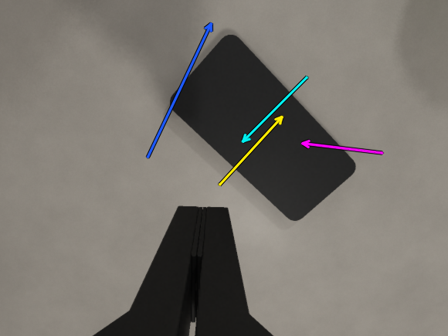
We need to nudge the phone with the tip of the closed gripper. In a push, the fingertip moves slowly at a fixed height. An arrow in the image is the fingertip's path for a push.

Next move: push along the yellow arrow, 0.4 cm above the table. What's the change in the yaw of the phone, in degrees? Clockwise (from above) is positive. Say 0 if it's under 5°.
0
